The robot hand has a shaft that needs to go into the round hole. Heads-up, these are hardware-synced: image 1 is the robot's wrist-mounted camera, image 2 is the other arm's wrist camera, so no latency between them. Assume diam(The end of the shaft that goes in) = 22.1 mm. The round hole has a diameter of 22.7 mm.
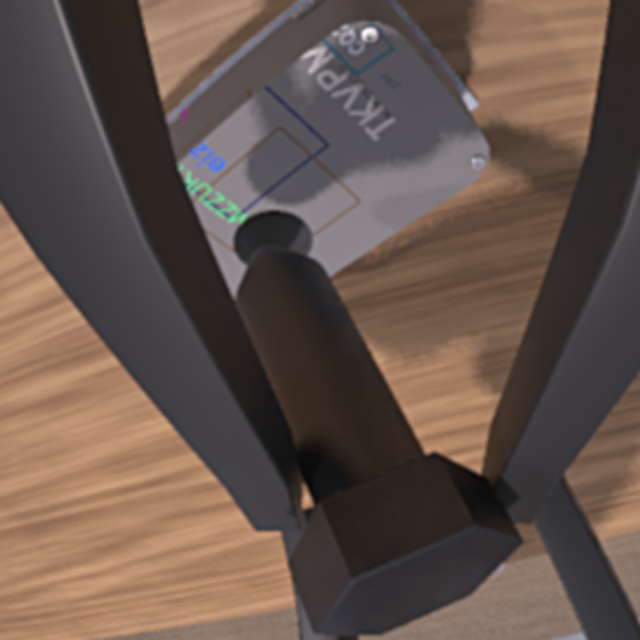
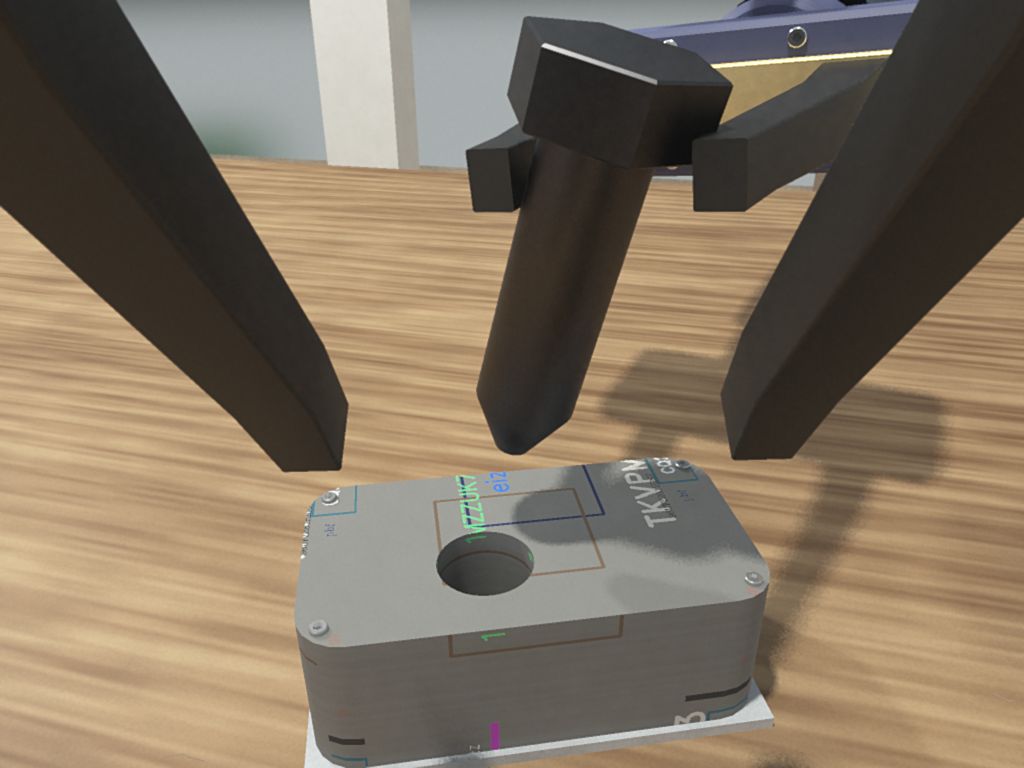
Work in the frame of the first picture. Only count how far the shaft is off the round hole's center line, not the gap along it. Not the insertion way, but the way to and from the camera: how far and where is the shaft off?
14 mm too close to the camera

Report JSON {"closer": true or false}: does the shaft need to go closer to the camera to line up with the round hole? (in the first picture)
{"closer": false}

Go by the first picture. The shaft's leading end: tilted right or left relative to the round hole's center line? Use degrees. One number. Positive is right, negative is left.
-15

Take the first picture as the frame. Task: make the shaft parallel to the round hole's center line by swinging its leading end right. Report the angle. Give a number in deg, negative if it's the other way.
15
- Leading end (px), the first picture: (266, 258)
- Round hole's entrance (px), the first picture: (272, 242)
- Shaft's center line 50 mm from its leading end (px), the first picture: (338, 414)
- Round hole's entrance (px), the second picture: (485, 562)
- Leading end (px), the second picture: (511, 443)
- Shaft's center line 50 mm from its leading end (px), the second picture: (568, 250)
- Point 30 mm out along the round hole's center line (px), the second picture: (482, 451)
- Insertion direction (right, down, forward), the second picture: [0.01, 0.89, 0.46]
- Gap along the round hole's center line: 24 mm
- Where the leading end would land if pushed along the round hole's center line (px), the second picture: (512, 528)
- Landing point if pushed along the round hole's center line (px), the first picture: (265, 202)

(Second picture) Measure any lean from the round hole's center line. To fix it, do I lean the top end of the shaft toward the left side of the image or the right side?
Left side
